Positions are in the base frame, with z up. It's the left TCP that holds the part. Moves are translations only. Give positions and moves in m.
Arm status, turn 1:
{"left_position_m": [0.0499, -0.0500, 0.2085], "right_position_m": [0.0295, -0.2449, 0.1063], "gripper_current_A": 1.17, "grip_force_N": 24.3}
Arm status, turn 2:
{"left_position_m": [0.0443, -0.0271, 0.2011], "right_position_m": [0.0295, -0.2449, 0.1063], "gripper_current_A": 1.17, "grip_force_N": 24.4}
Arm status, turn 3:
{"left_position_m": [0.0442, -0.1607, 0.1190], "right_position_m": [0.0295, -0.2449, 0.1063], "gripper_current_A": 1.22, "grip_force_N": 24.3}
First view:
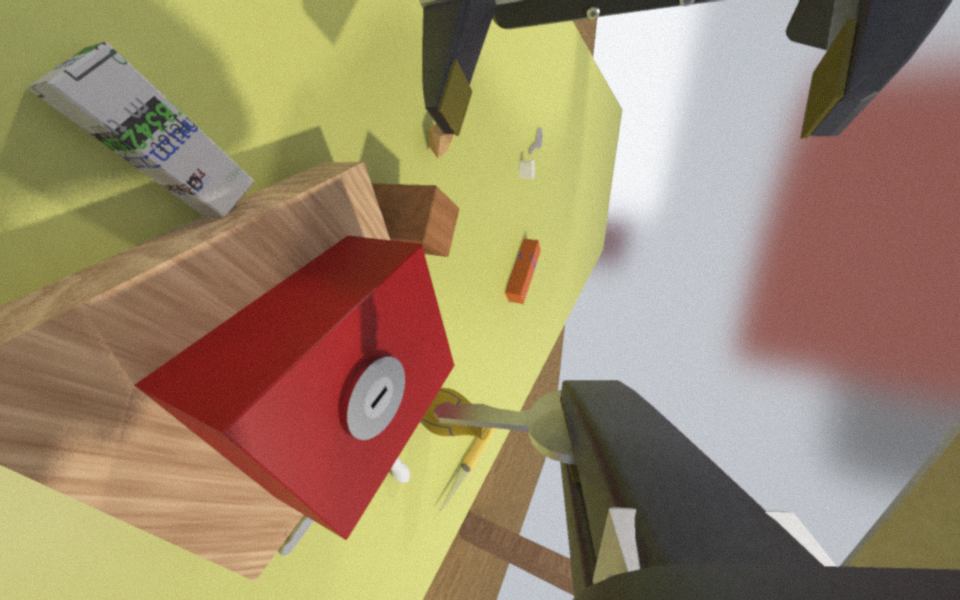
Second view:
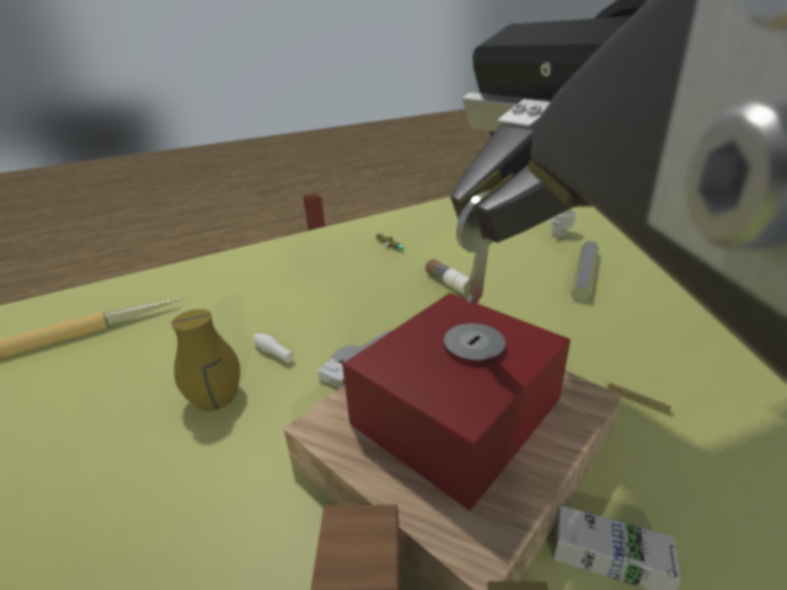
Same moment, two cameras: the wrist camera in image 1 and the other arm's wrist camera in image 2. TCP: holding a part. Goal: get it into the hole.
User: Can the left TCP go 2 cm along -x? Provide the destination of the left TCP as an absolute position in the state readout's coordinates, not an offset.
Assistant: [0.0242, -0.1607, 0.1190]

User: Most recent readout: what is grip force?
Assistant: 24.3 N
